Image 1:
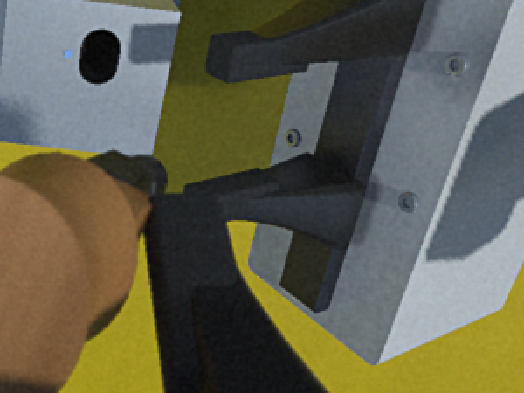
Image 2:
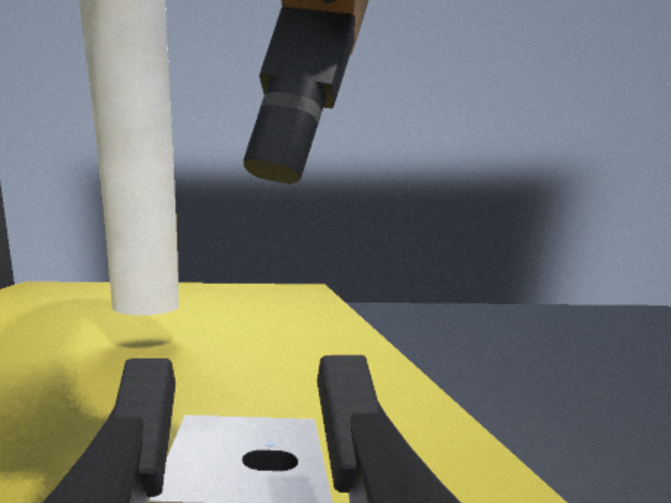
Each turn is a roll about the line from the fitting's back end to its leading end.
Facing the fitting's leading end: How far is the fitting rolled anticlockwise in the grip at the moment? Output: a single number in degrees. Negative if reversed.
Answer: 24
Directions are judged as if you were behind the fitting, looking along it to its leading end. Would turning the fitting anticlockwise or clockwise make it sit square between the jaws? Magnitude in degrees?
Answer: Anticlockwise, 24 degrees
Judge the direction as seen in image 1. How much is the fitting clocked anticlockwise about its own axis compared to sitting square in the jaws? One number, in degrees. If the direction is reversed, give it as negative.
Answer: -24
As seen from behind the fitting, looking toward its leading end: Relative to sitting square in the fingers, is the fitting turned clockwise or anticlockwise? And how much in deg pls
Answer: Clockwise, 24 degrees
